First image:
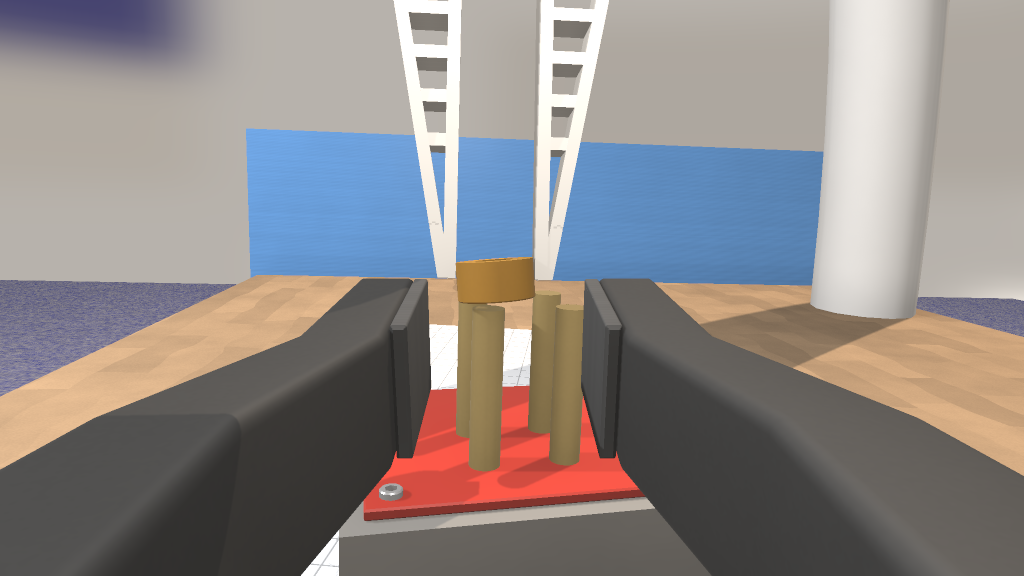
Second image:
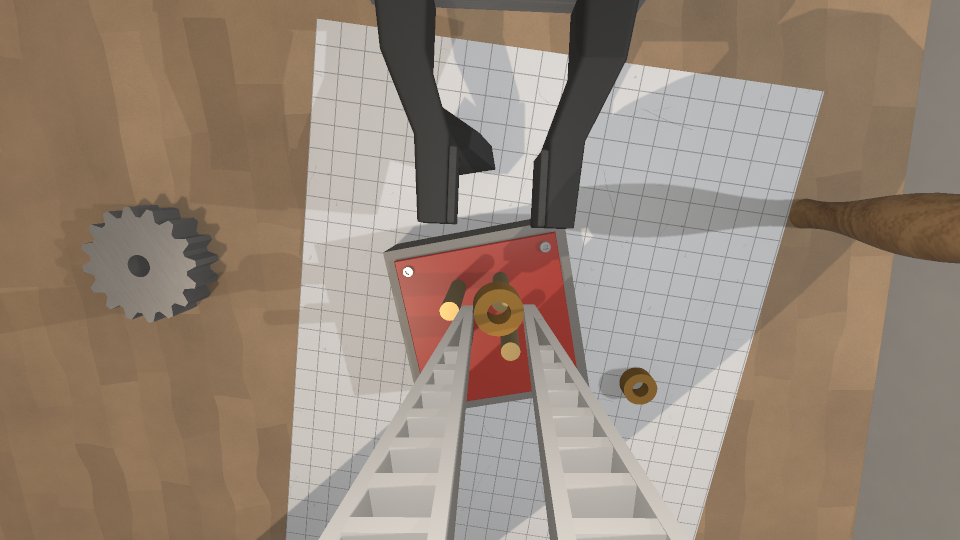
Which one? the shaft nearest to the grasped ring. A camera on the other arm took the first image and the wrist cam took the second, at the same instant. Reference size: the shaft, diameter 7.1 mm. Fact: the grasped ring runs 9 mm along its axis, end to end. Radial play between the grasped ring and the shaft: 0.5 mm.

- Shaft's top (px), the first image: x=488, y=308
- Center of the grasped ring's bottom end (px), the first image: x=496, y=299
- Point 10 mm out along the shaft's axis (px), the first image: x=490, y=262
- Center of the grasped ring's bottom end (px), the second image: x=496, y=304
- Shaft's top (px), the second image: x=501, y=302
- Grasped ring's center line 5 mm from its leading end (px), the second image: x=498, y=309
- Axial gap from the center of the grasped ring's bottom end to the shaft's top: 2 mm
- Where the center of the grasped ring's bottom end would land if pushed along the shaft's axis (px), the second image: x=496, y=302
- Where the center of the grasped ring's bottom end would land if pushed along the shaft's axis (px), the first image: x=496, y=308
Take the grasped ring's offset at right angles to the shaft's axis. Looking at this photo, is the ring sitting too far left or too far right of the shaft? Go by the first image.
It's sitting too far right.
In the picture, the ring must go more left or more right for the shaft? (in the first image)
More left
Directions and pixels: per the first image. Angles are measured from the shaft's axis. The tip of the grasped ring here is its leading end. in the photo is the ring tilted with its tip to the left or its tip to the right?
right
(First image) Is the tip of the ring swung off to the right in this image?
Yes.
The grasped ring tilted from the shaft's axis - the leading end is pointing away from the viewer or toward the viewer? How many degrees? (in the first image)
Toward, 4°
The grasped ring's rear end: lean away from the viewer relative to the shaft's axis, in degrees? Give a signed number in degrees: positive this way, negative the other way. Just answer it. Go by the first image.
+4
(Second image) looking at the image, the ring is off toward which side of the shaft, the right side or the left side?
the left side
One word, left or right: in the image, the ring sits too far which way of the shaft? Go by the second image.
left
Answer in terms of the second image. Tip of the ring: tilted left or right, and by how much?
Left by 5°
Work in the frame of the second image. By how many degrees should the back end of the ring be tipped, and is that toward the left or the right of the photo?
5°, toward the left.
